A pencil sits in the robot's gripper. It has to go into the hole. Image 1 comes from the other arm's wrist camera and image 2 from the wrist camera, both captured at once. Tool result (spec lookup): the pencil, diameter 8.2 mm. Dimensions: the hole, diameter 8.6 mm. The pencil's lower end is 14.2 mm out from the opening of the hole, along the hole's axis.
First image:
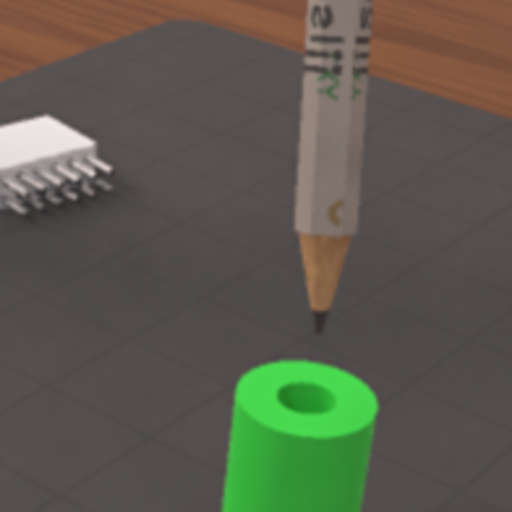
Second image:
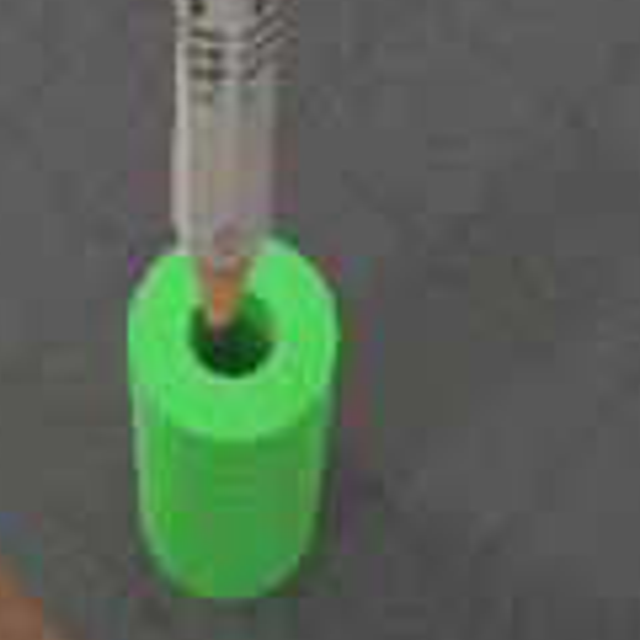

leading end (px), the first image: (318, 334)
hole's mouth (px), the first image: (306, 398)
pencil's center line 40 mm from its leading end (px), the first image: (338, 29)
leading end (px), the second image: (218, 342)
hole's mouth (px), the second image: (232, 331)
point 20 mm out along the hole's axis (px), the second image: (234, 242)
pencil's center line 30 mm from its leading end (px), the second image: (224, 88)
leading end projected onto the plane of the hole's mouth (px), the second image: (218, 401)
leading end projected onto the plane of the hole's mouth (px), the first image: (306, 423)

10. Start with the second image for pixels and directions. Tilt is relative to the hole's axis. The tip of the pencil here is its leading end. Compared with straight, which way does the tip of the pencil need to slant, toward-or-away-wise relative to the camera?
Away from the camera

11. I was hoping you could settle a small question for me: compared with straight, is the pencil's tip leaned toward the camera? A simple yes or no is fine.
Yes

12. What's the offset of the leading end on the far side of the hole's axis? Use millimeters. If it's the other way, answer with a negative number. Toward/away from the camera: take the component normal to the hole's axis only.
-6.5

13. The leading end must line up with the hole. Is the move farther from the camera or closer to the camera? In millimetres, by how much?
farther, 6.5 mm

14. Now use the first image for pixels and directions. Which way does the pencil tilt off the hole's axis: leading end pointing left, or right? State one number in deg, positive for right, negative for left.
4
